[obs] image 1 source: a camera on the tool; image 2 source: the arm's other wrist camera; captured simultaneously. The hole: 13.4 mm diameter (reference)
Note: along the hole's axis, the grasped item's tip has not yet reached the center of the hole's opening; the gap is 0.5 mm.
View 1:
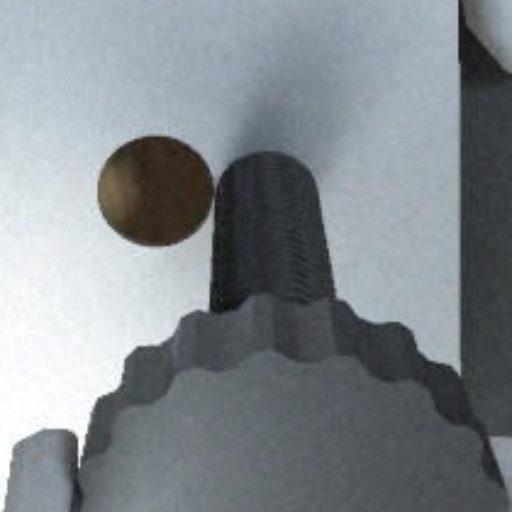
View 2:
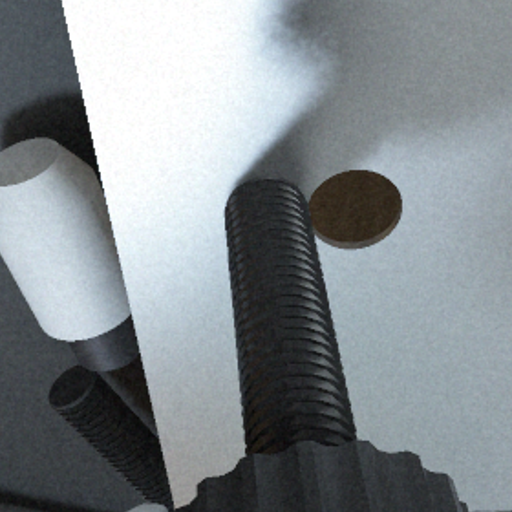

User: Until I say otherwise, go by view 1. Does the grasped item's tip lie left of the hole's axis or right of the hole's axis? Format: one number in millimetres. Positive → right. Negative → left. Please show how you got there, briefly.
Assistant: Leading end at (265, 197), hole at (155, 192)
Gap along the axis ≈ 0.5 mm
Pushed straight in, it lands at (265, 196)
Its miss has a component of 108.2 px right
Scale that way ≈ 8.8 px/mm
Offset = 108.2 / 8.8 = 12.3 mm
Final answer: 12.3
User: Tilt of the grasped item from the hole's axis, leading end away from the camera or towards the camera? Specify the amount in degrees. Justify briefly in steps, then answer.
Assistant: Leading end at (265, 197)
50 mm back along its center line: (279, 424)
If it were straight, that would be at (320, 406)
The difference has a component of 12.7 px away from the camera
At about 11.59 px/mm, that's 12.7 / 11.59 = 1.1 mm
Its tail end leans asin(1.1 / 50) = 1° that way, so its leading end points towards the camera
Final answer: 1 degree towards
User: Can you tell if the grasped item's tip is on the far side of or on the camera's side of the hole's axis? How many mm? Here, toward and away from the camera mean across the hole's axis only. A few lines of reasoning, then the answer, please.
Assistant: View 1: leading end at (265, 197), hole at (155, 192)
View 2: leading end at (265, 209), hole at (354, 211)
Let g be the gap along the axis, d the offset away from view 1's camera, and s the offset to the right in view 1
s ≈ 12.3 mm
In view 1 it looks 0.6 mm out along the axis: 0.31 g + 0.94 d - 0.13 s = 0.6
In view 2 it looks -2.3 mm out along the axis: 0.58 g - 0.81 d - 0.07 s = -2.3
Solving: g = 0.5 mm, d = 2.2 mm
Final answer: 2.2 mm to the far side
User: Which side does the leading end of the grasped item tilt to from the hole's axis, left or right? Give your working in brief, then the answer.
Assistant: Leading end at (265, 197)
50 mm back along its center line: (279, 424)
If it were straight, that would be at (320, 406)
The difference has a component of 42.8 px left
At about 13.19 px/mm, that's 42.8 / 13.19 = 3.2 mm
Its tail end leans asin(3.2 / 50) = 4° that way, so its leading end points right
Final answer: right
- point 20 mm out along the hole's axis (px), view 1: (155, 255)
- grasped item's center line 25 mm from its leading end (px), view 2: (282, 324)
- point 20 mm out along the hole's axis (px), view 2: (368, 303)
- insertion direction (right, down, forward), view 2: [0.01, -0.71, 0.71]
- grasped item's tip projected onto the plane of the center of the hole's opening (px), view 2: (265, 207)
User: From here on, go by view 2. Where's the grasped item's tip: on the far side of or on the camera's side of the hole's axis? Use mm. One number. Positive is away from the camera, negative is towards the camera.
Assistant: -2.2
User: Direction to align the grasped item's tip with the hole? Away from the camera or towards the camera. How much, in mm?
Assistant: 2.2 mm away
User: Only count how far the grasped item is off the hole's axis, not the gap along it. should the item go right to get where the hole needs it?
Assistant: yes
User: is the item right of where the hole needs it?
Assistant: no
